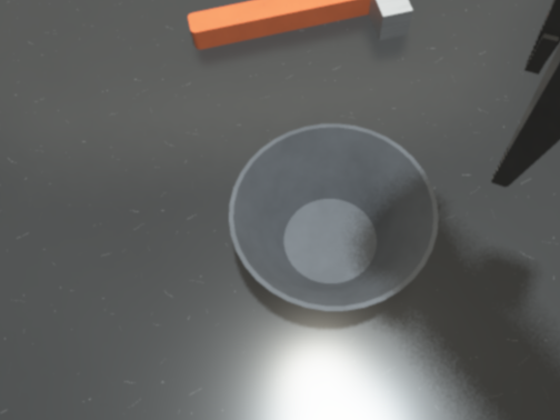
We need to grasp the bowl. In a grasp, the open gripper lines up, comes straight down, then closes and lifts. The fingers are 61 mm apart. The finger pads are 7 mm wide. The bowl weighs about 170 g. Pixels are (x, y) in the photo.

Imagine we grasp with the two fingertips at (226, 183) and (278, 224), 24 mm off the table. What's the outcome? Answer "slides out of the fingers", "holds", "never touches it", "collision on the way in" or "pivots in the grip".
pivots in the grip
